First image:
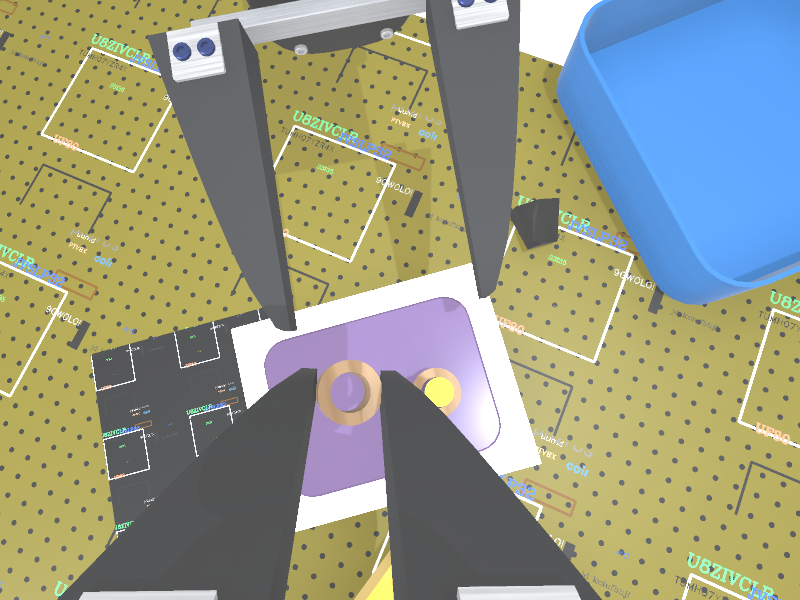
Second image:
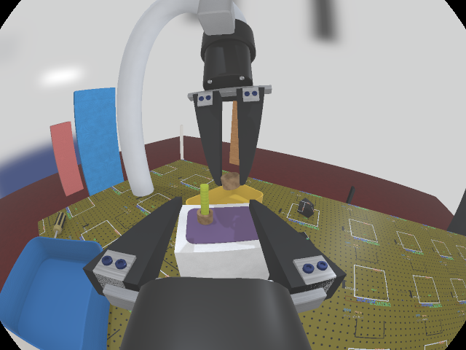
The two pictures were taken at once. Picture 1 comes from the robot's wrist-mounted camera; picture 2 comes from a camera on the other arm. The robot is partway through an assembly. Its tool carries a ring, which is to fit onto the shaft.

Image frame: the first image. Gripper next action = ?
Tilt the ring's back end 16 degrees left, pivoting on its leading end. Shift the ring 29 mm right. Then guide it straight on.
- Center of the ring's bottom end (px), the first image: [345, 391]
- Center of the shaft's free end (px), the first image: [439, 392]
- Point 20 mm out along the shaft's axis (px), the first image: [441, 391]
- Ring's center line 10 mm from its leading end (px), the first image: [349, 392]
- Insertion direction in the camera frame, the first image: [0.05, 0.19, 0.98]
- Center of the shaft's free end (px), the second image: [204, 185]
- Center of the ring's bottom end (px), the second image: [231, 186]
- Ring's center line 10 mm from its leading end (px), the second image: [229, 177]
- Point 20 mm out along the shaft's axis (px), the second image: [204, 167]
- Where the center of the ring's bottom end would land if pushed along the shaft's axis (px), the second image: [231, 188]
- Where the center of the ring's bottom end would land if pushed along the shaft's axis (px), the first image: [347, 391]
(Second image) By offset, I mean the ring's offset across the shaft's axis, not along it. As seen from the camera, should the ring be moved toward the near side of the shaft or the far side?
far
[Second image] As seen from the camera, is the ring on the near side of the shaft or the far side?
near
